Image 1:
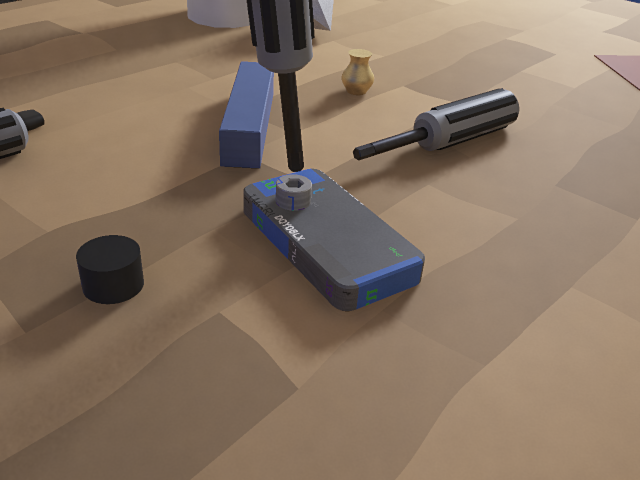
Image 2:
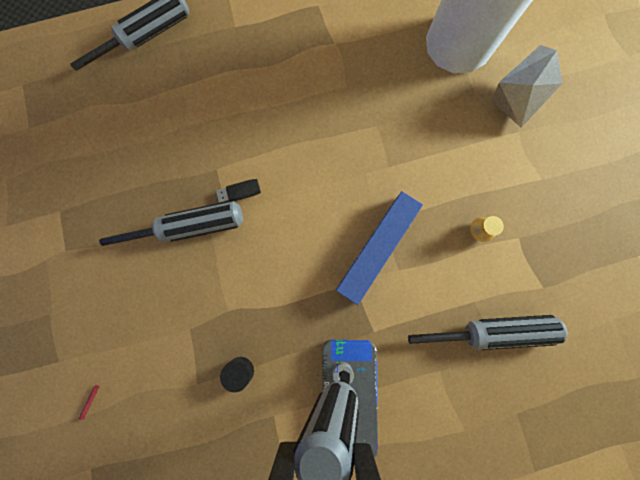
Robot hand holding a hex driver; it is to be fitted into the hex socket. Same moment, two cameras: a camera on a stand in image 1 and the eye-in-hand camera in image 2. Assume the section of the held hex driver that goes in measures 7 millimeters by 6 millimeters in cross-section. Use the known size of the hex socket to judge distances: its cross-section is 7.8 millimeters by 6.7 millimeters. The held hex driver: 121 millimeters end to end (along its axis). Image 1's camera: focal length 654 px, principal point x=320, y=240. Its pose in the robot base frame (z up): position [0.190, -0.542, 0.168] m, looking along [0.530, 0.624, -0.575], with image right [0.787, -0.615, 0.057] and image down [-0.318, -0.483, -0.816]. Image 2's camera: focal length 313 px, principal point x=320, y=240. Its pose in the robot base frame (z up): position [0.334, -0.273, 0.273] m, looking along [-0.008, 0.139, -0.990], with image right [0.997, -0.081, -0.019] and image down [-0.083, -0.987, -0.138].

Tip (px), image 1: x=296, y=168
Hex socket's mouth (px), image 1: x=294, y=182
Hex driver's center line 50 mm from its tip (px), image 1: x=285, y=60
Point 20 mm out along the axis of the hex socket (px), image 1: x=295, y=141
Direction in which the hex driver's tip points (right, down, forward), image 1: [0.06, 0.77, 0.63]
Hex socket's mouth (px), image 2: x=343, y=375
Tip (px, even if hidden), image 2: x=346, y=375
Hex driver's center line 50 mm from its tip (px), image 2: x=339, y=400
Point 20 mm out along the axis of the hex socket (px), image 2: x=344, y=384
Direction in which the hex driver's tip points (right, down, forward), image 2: [0.16, 0.14, 0.98]
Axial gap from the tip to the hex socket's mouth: 5.9 mm
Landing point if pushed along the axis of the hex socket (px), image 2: x=345, y=373
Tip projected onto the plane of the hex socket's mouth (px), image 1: x=295, y=180
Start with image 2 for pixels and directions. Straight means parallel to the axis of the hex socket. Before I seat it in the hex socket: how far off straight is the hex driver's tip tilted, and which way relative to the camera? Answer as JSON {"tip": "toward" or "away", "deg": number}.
{"tip": "away", "deg": 2}
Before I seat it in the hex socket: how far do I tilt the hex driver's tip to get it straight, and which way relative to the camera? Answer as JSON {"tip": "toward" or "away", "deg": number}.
{"tip": "toward", "deg": 2}
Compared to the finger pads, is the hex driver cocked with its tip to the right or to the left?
Right
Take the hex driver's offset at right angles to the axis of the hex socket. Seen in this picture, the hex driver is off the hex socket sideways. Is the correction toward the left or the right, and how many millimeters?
Toward the left, 2.2 mm
